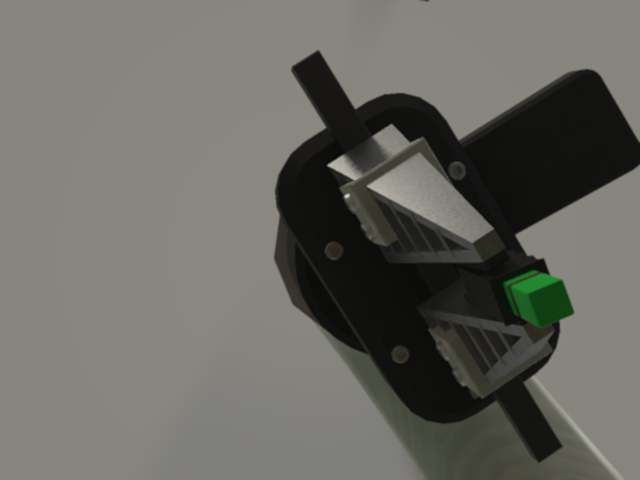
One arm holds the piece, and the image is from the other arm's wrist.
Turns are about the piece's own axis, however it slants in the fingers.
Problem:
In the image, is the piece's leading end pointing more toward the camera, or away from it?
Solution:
Toward
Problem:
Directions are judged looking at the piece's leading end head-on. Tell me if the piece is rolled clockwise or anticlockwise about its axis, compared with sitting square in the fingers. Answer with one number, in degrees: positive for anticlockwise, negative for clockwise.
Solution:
-10
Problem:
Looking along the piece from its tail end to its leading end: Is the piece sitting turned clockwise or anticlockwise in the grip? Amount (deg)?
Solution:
Anticlockwise, 10 degrees
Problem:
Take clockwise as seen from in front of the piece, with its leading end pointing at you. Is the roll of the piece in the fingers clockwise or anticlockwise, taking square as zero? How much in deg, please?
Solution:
Clockwise, 10 degrees
